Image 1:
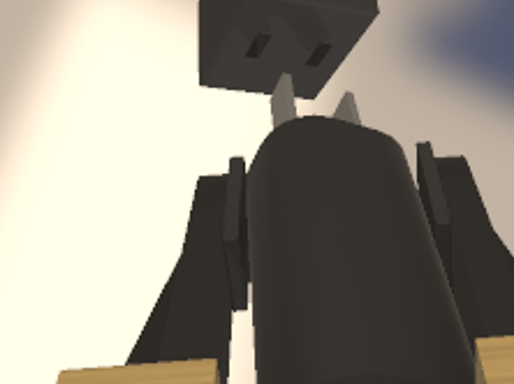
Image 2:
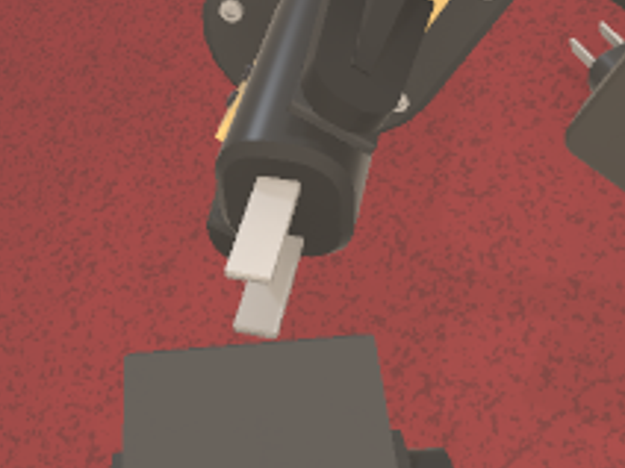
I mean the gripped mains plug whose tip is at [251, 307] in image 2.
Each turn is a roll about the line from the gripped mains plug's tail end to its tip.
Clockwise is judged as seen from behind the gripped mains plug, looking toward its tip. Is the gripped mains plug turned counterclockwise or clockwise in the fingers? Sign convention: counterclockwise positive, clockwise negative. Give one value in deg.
-28.0
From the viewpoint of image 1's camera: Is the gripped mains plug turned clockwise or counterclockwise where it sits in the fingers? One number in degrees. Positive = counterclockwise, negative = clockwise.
-28.0
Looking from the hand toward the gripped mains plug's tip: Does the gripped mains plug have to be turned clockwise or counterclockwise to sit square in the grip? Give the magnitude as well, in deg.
Counterclockwise, 28.0 deg
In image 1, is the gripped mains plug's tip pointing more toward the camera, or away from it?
Away
